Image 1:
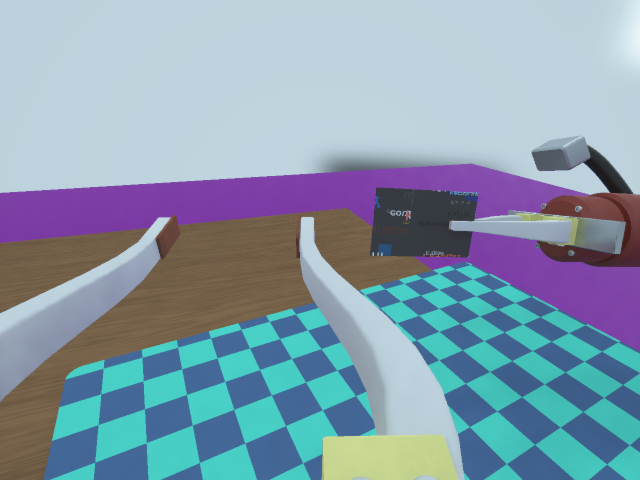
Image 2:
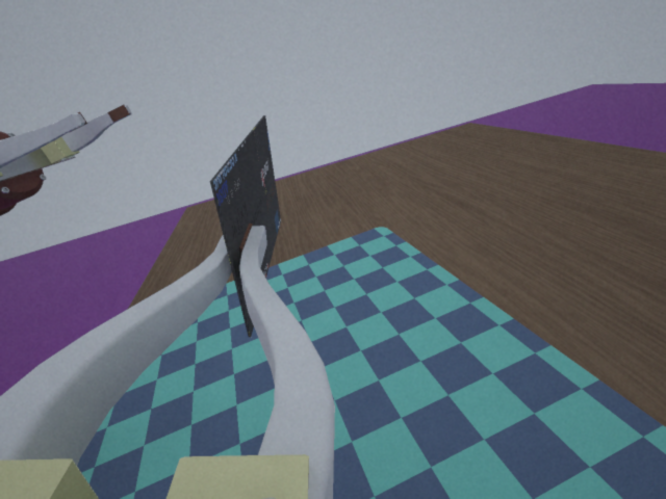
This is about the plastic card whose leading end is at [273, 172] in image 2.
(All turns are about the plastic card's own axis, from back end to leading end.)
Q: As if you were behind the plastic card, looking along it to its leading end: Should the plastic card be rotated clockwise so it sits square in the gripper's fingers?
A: Yes
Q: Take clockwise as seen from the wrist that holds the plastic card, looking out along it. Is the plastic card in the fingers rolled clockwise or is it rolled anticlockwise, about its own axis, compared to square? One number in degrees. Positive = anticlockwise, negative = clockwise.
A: +4
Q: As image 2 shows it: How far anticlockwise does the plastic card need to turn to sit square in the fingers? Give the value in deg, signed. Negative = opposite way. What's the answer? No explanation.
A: -4
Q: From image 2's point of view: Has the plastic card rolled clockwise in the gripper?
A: No
